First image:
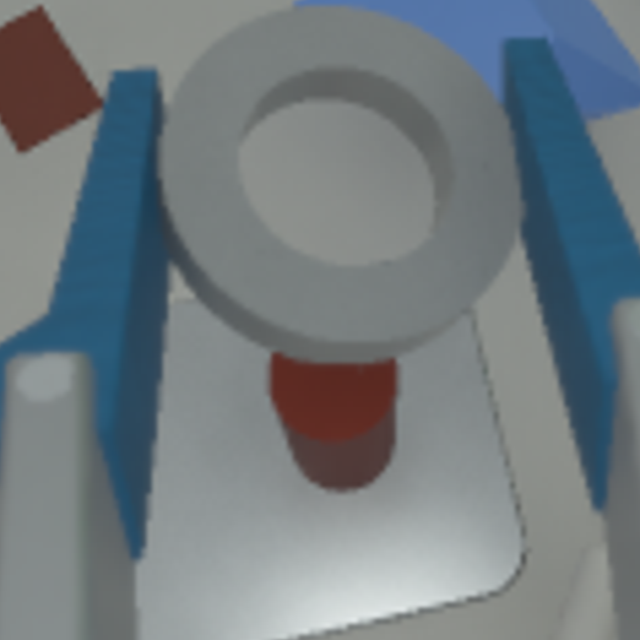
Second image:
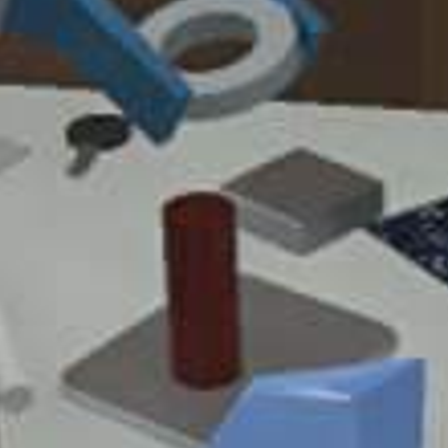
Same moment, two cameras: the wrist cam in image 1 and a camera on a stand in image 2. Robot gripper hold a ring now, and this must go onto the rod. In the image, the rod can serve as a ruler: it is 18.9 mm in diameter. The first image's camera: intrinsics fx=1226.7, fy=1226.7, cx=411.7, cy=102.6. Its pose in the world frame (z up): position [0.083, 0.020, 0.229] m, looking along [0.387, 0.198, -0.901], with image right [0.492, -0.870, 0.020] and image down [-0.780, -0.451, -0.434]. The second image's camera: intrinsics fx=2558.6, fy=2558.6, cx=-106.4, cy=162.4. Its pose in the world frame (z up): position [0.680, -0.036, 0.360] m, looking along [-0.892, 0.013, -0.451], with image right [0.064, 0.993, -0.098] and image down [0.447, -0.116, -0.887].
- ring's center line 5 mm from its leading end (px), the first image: [343, 174]
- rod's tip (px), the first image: [332, 375]
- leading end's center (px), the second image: [215, 68]
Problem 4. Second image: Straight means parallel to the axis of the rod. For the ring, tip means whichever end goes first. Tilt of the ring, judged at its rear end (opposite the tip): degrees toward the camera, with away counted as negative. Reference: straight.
11°
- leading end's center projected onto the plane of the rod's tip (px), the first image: [345, 300]
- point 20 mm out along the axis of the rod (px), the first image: [327, 339]
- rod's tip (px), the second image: [198, 209]
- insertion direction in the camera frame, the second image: [0.10, 0.89, 0.45]
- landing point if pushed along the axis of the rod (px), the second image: [222, 226]
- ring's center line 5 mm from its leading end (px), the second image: [211, 52]
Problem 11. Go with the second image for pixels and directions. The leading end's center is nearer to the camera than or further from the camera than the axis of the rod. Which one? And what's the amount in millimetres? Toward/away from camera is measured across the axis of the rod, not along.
nearer, 10 mm
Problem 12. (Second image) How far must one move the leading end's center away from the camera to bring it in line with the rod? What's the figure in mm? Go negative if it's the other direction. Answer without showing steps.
10
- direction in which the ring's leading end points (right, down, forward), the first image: [-0.25, 0.47, 0.85]
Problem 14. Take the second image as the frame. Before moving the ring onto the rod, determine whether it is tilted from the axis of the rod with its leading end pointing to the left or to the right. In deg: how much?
right, 9°
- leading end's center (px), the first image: [334, 192]
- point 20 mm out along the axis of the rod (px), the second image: [195, 138]
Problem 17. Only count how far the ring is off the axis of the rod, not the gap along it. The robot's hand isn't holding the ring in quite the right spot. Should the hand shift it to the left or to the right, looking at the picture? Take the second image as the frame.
It should shift it to the left.
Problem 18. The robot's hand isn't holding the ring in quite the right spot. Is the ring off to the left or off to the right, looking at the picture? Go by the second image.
It's off to the right.
